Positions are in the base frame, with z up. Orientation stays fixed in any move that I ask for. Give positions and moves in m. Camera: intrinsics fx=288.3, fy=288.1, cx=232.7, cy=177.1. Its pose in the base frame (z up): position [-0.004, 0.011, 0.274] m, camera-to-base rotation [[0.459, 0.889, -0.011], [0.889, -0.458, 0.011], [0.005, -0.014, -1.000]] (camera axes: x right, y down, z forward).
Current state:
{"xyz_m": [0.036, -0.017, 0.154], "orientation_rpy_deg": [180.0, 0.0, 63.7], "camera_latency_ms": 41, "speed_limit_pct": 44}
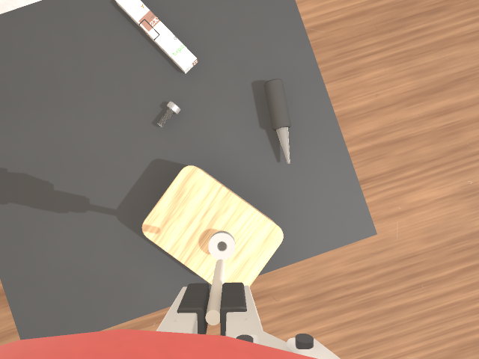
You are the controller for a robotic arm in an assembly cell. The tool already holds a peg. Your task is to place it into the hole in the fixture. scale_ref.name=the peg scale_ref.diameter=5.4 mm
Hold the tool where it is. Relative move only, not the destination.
[0.000, 0.000, 0.000]
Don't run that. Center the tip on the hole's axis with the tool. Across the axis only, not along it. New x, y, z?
[0.035, -0.018, 0.154]
